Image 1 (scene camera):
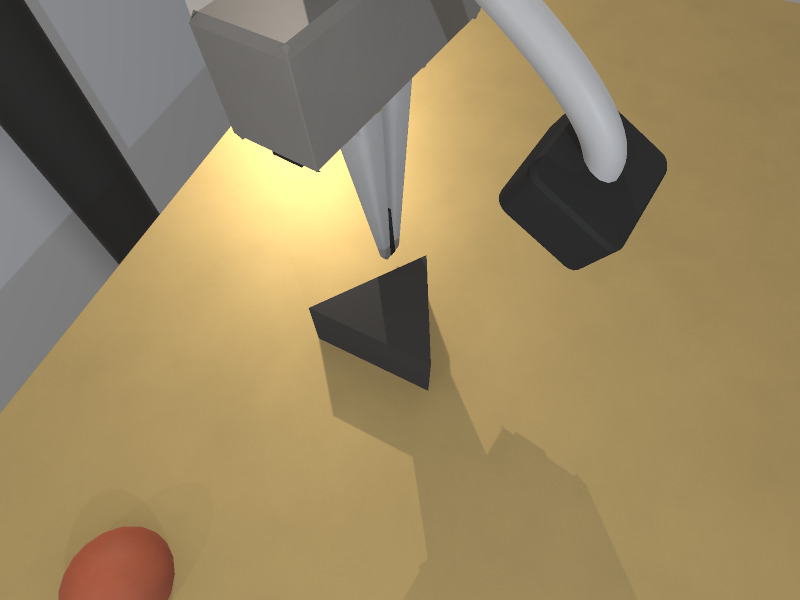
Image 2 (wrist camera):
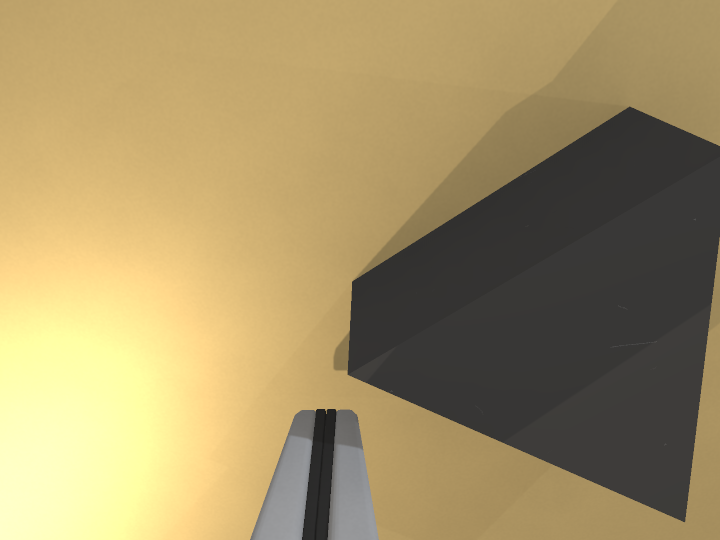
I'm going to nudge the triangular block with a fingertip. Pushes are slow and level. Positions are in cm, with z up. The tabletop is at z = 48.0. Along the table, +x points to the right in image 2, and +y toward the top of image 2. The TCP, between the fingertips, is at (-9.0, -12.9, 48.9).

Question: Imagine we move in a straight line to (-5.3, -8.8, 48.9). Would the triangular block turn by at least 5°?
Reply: Yes.

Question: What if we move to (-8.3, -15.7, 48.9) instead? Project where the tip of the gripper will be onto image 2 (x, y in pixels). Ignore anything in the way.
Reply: (355, 508)

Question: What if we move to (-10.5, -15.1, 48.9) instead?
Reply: (270, 488)

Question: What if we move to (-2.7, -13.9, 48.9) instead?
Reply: (591, 454)
